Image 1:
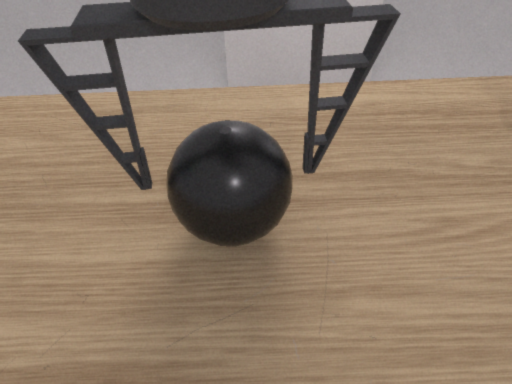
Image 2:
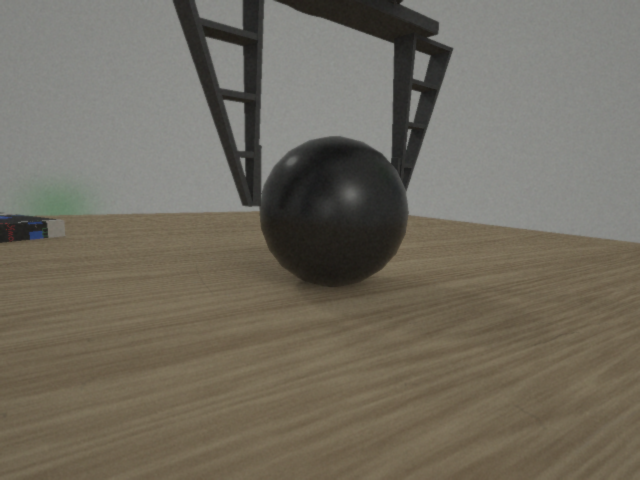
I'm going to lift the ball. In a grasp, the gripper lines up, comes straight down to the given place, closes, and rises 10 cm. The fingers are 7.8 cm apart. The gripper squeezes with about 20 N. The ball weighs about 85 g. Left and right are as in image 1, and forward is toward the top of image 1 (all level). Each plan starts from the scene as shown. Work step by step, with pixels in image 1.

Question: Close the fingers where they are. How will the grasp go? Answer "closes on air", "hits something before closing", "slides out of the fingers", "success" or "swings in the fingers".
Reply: Open fingertips: [152, 186] and [303, 171]
Their height above the table: 3.6 cm
Way in: clear.
The fingers overlap it by 2.9 cm from their tips.
Width at the pads: 6.4 cm
Once gripped, the pads press on it about 10° from head-on.
Weight: about 85 g
Center of mass: [230, 183], 0.0 cm horizontally from the middle of where it's gripped
The pads can hold that.
Answer: success

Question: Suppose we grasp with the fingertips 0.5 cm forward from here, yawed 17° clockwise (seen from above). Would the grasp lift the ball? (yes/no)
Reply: Open fingertips: [158, 165] and [303, 179]
Their height above the table: 3.6 cm
Way in: clear.
The fingers overlap it by 2.9 cm from their tips.
Width at the pads: 6.3 cm
Once gripped, the pads press on it about 15° from head-on.
Weight: about 85 g
Center of mass: [230, 183], 0.5 cm horizontally from the middle of where it's gripped
The pads can hold that.
Answer: yes

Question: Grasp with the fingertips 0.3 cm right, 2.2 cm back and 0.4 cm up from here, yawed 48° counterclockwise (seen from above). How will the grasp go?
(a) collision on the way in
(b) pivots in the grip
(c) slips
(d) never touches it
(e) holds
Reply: Open fingertips: [176, 254] and [278, 159]
Their height above the table: 3.9 cm
Way in: a finger hits the ball at [274, 139].
Answer: a
